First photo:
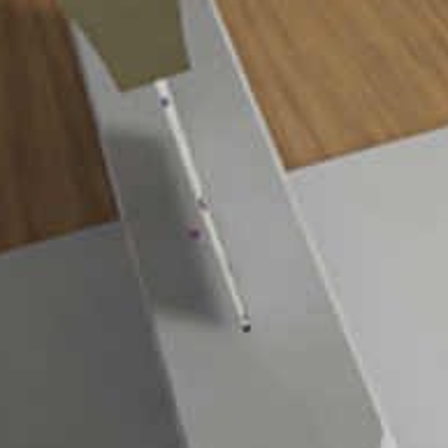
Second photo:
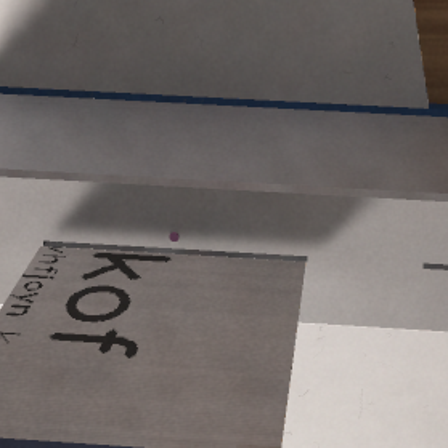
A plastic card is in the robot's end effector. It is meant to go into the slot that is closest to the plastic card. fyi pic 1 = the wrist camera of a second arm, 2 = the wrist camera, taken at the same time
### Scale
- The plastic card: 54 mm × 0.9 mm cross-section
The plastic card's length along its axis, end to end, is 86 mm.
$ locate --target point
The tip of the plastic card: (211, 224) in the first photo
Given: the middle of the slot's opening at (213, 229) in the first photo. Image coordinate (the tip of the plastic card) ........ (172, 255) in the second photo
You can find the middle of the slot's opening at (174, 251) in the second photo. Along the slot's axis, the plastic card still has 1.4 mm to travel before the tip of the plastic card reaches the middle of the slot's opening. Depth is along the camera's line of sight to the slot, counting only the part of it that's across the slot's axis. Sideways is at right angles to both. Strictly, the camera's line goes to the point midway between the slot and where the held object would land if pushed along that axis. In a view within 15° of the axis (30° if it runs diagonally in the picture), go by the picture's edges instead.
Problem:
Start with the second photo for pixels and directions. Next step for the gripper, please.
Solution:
It's lined up and straight, so guide it straight in.
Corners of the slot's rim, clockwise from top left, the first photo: (181, 145), (187, 143), (250, 326), (243, 328)
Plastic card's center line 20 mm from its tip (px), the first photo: (183, 145)
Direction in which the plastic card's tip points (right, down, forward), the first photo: [0.21, 0.75, 0.63]
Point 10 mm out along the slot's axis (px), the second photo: (163, 280)
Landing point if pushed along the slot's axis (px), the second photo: (174, 251)
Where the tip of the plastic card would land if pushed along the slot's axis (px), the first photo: (213, 229)
